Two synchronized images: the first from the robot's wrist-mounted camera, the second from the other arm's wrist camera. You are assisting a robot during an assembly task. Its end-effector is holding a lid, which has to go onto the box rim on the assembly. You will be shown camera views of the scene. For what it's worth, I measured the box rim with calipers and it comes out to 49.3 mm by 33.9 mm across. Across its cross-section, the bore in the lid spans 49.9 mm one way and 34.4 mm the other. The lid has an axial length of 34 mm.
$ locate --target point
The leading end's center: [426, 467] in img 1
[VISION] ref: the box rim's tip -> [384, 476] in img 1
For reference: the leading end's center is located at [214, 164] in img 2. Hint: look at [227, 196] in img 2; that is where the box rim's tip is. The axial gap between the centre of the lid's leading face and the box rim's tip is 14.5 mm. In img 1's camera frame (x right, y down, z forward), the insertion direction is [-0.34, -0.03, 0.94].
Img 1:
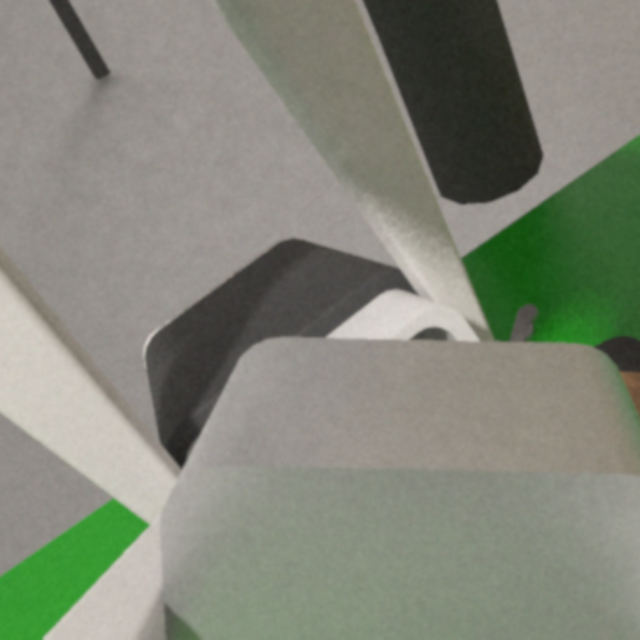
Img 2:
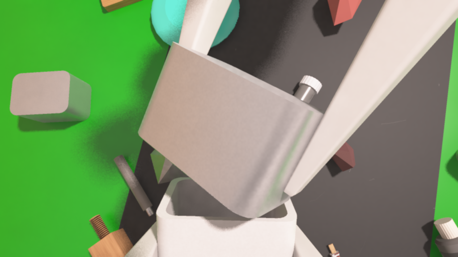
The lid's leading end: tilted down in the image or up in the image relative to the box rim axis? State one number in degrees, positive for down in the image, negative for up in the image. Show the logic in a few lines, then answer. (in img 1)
Leading end at [426, 467]
30 mm back along its center line: [422, 607]
If it were straight, that would be at [512, 544]
The difference has a component of 59.4 px down in the image
At about 8.93 px/mm, that's 59.4 / 8.93 = 6.7 mm
Its rear end leans asin(6.7 / 30) = 13° that way, so its leading end points up in the image
So: -13
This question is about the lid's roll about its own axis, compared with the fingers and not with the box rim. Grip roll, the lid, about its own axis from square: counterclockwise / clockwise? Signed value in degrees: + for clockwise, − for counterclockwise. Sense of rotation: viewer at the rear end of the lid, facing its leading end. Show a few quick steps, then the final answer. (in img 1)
Across its leading end, its midline runs from [234, 463] to [617, 471]
Square in the fingers, that would run from [234, 463] to [617, 471]
So it's rolled about 0°
So: 0
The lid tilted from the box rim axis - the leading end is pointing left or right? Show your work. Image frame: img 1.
Leading end at [426, 467]
30 mm back along its center line: [422, 607]
If it were straight, that would be at [512, 544]
The difference has a component of 82.5 px left
At about 8.54 px/mm, that's 82.5 / 8.54 = 9.7 mm
Its rear end leans asin(9.7 / 30) = 19° that way, so its leading end points right
So: right
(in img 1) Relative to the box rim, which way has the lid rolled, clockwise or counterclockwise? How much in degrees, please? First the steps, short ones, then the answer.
Across its leading end, its midline runs from [234, 463] to [617, 471]
Matched to the box rim, that would run from [271, 559] to [591, 369]
So it's rolled about 35° clockwise
So: 35 degrees clockwise
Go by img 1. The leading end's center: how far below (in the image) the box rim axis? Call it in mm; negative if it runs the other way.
-5.4
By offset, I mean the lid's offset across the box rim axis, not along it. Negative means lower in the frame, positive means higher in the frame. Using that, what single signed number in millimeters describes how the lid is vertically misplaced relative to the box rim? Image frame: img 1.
+5.4 mm
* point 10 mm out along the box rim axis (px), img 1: [403, 496]
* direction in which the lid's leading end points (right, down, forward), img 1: [-0.01, -0.25, 0.97]
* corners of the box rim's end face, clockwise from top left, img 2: [172, 176], [282, 179], [299, 222], [152, 218]
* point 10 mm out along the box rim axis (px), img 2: [227, 172]
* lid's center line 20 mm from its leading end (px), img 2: [237, 116]
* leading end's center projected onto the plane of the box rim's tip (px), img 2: [214, 199]
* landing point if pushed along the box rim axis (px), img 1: [397, 440]
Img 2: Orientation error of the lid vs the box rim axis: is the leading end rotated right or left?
left
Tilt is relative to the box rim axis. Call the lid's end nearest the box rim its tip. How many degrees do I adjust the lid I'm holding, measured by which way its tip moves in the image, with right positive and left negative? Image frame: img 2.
23°
